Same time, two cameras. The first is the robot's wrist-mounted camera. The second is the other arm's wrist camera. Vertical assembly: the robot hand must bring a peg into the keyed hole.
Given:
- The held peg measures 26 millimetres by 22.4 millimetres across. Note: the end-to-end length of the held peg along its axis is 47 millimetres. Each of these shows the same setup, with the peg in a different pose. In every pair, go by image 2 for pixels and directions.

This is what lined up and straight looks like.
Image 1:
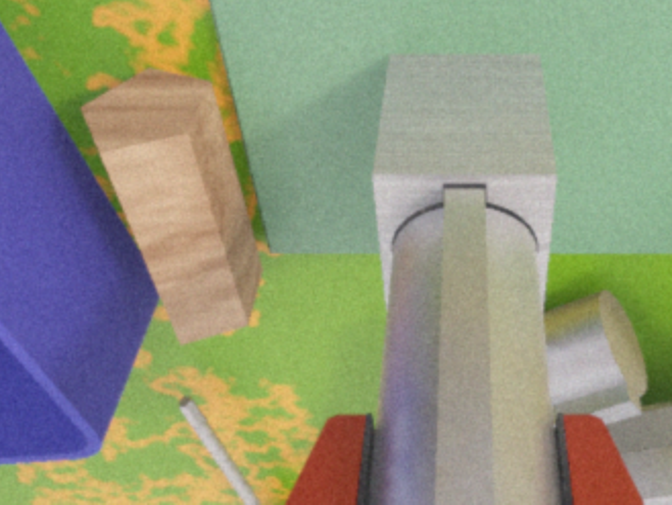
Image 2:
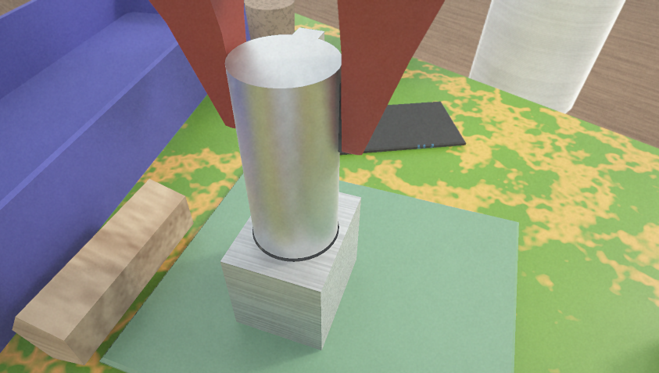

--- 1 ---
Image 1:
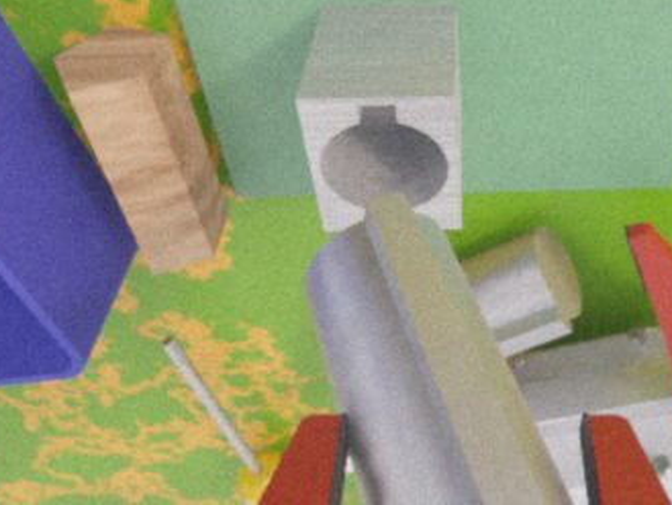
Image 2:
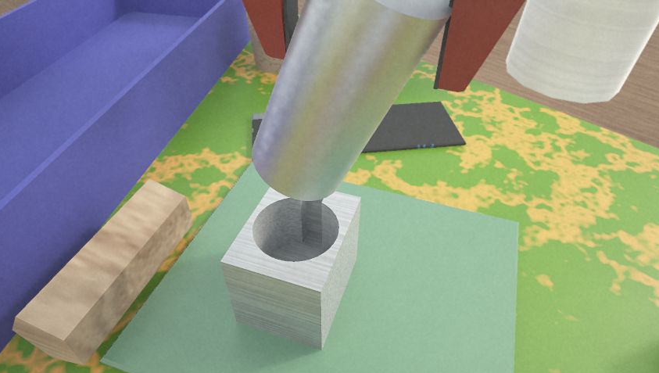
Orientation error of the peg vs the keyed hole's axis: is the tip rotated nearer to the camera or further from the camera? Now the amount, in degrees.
further, 11°
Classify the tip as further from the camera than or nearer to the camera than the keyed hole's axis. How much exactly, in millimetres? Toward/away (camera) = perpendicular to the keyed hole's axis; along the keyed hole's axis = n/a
further, 1 mm
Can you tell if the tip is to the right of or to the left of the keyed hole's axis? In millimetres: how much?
right, 2 mm
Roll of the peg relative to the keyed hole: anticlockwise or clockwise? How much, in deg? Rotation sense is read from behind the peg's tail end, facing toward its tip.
clockwise, 10°
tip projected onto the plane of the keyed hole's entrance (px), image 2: (302, 223)
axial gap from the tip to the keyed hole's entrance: 21 mm

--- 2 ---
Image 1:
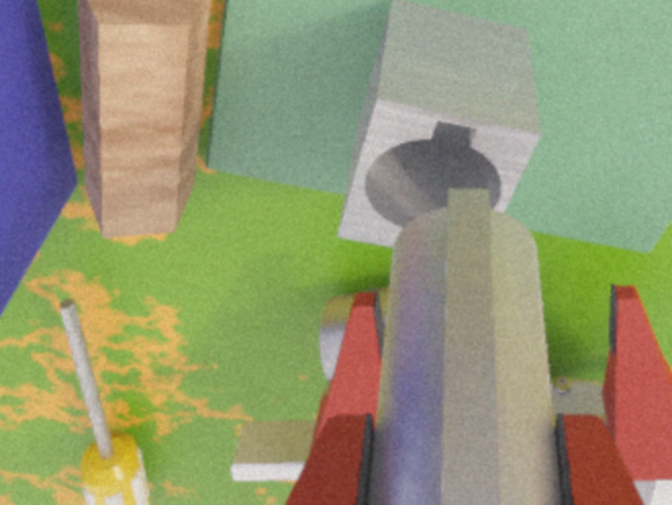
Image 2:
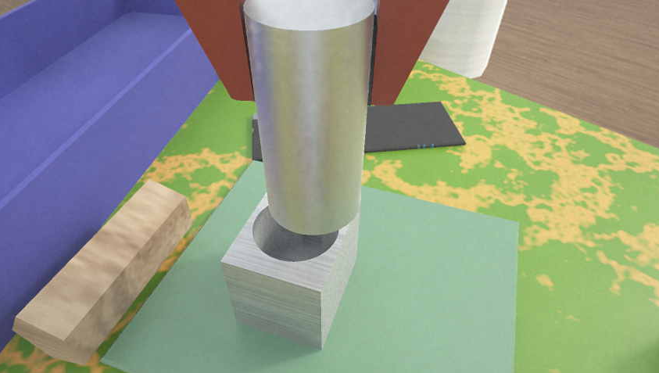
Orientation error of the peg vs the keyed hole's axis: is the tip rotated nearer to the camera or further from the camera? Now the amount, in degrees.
0°
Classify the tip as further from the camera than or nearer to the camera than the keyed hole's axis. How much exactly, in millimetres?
nearer, 2 mm
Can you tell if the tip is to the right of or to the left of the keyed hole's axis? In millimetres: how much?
right, 5 mm
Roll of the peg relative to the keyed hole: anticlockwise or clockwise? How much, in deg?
anticlockwise, 14°
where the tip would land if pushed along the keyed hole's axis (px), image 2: (315, 232)
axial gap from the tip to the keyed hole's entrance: 12 mm
